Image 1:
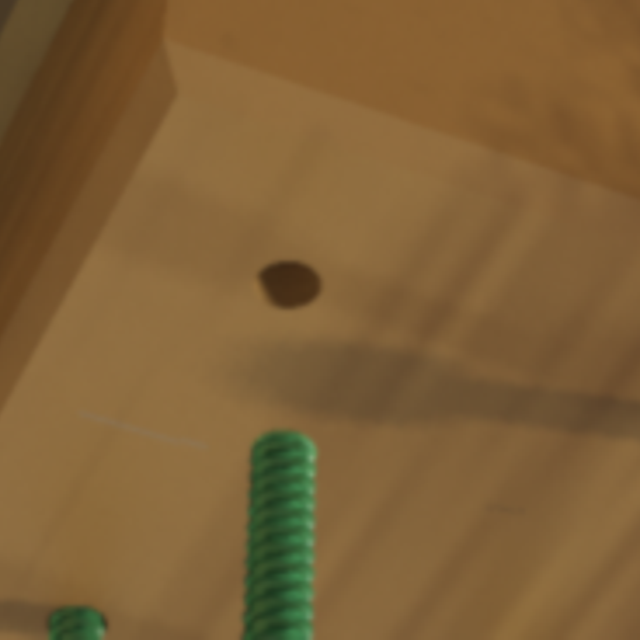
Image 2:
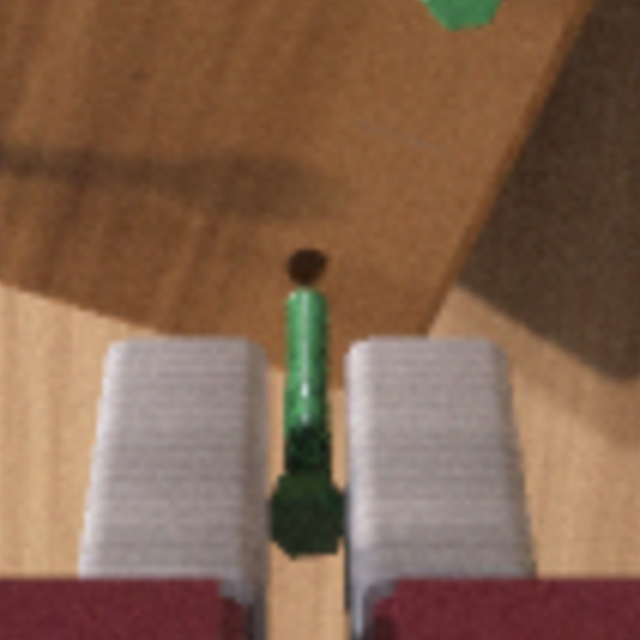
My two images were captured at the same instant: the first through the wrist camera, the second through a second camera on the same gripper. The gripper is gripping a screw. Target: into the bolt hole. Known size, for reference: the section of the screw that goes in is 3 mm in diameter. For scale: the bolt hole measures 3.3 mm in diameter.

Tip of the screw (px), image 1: [282, 448]
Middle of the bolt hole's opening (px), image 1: [288, 285]
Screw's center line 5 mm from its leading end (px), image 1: [279, 560]
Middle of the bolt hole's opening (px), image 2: [308, 267]
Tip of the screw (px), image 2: [307, 305]
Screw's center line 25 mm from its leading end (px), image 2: [307, 528]
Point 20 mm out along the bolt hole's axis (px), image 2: [305, 438]
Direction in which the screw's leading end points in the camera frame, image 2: [0.00, -0.60, 0.80]
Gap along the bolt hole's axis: 7 mm
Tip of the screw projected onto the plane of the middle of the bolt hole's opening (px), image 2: [308, 248]
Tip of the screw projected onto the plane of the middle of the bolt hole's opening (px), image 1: [285, 309]

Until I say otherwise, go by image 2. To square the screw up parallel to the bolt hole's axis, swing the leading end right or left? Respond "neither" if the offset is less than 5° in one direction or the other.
neither

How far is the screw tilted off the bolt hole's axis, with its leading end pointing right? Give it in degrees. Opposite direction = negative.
-0.5

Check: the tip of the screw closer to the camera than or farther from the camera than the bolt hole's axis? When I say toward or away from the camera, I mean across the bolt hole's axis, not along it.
Closer

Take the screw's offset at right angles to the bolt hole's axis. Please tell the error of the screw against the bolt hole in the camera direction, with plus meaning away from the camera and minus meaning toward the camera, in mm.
-2 mm

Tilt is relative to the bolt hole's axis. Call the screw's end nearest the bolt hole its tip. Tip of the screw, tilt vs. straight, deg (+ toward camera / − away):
-2.4°

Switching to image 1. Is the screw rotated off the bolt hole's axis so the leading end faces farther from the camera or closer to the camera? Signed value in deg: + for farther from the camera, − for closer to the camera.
-2.4
